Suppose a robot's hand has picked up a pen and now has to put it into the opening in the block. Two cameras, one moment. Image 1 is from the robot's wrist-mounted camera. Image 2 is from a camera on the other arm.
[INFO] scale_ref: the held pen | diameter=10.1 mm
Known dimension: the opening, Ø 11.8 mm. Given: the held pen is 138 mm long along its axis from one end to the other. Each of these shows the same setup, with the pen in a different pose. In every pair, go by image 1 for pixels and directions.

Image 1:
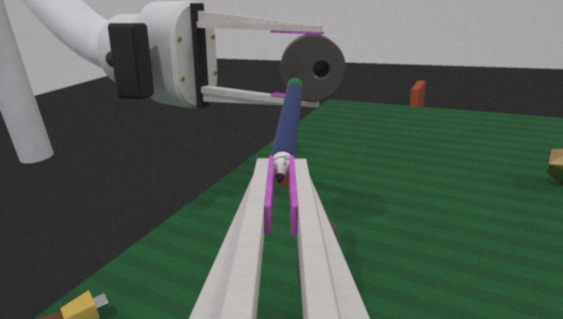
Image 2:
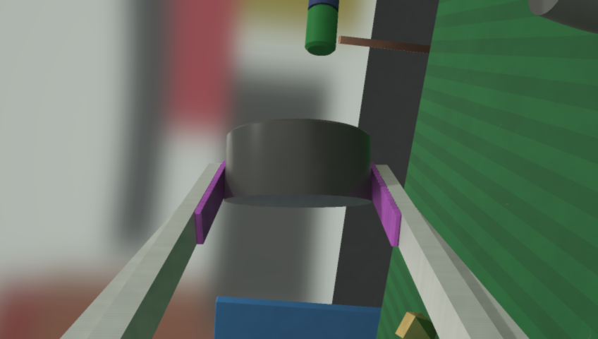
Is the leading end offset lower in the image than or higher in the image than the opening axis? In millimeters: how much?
lower, 6.3 mm
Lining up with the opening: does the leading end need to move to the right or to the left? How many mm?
right, 19.5 mm
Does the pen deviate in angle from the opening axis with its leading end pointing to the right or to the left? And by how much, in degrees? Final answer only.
right, 2 deg
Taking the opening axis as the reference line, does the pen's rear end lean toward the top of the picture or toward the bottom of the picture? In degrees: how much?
down, 4 deg
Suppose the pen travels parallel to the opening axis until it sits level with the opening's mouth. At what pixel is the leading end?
x=294, y=78

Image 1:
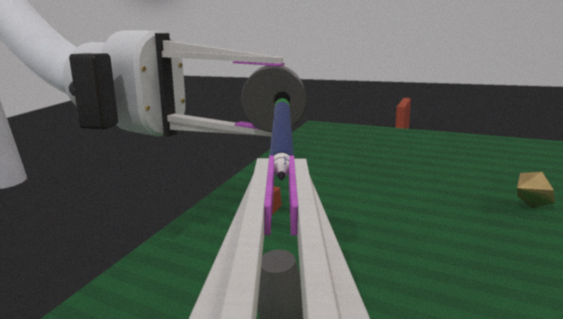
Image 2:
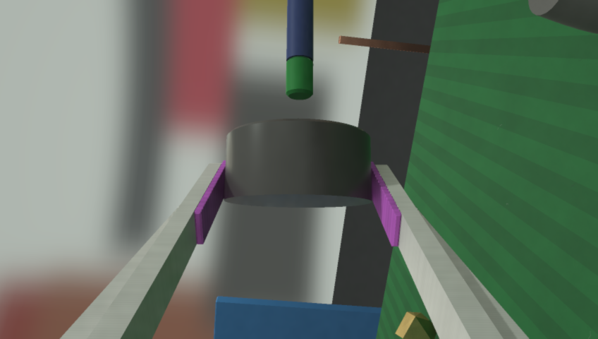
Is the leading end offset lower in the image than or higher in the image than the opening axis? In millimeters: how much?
0.0 mm
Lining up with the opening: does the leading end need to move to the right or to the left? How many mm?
0.0 mm
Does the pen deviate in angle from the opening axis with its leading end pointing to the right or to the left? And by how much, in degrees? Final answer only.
0 deg
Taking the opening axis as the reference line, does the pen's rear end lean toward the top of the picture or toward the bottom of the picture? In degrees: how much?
0 deg
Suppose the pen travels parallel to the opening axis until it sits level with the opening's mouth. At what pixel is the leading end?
x=282, y=100

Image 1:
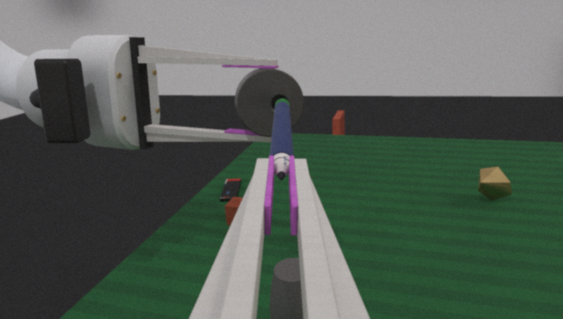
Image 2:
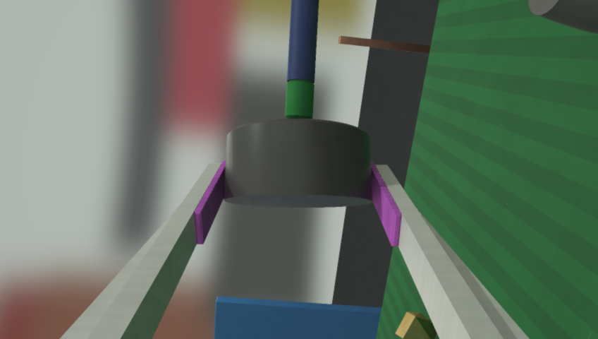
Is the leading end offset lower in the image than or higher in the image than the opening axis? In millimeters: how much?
higher, 0.2 mm
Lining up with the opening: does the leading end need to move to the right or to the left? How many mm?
left, 0.2 mm
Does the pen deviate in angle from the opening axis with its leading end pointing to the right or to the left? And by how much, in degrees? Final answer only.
right, 10 deg
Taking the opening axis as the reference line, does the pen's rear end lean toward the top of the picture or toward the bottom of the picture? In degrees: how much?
down, 2 deg
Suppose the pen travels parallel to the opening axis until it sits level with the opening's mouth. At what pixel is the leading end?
x=280, y=103

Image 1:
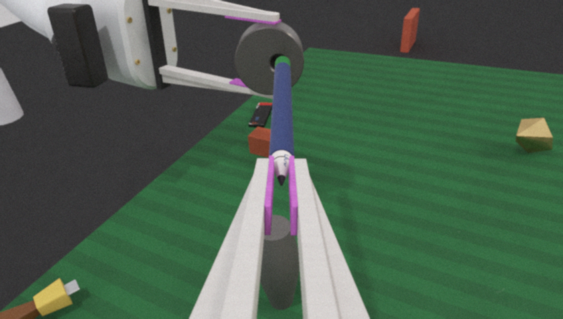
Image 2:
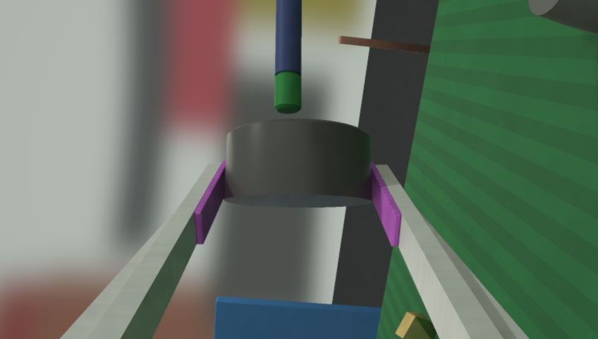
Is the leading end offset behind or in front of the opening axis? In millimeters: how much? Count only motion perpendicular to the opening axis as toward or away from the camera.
in front, 4.3 mm
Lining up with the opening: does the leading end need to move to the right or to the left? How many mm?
left, 2.9 mm
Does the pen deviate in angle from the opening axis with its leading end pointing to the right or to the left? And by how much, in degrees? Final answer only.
0 deg
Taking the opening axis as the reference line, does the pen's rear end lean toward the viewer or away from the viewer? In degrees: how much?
0 deg
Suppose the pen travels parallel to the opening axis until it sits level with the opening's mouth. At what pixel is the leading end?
x=282, y=57
